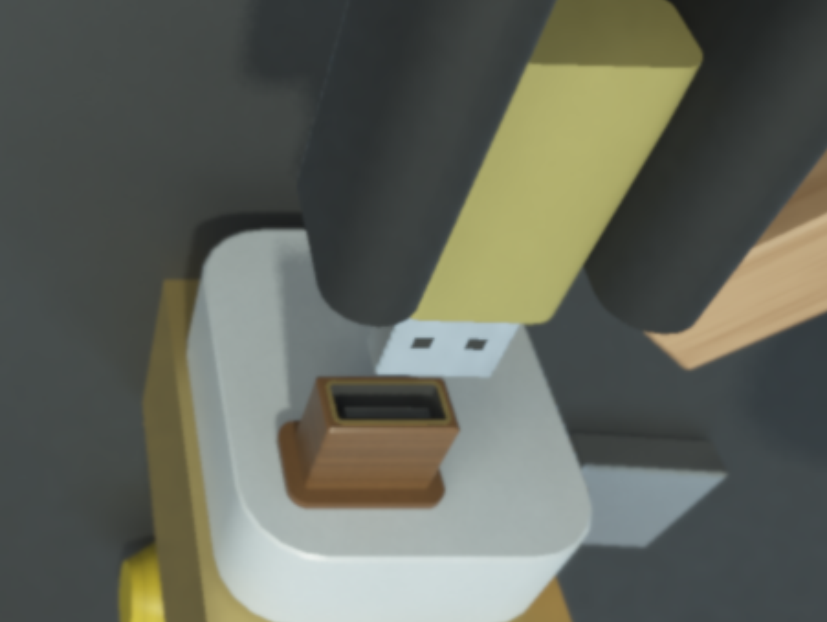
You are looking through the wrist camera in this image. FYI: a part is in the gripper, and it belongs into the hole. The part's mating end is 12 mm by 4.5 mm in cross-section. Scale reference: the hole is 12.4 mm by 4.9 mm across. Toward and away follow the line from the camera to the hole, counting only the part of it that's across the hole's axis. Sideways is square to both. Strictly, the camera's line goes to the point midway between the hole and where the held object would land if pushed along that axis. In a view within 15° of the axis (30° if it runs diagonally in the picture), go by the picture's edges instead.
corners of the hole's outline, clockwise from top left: (329, 384), (436, 384), (447, 420), (337, 420)
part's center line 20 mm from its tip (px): (490, 229)
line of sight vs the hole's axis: 38 deg
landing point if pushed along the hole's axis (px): (395, 425)
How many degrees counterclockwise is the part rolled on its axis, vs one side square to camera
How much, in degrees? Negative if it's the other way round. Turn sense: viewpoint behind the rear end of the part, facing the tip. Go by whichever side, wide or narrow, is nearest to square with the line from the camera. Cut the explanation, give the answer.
+32
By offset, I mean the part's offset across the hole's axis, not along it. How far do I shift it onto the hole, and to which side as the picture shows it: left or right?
1.8 mm to the left
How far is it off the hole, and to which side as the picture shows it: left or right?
1.8 mm to the right
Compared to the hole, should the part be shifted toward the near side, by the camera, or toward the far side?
Toward the far side, 2.5 mm.
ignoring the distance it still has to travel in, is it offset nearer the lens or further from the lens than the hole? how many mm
nearer the lens, 2.5 mm
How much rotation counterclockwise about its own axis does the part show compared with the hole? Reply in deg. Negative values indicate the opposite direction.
-2
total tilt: 0 deg
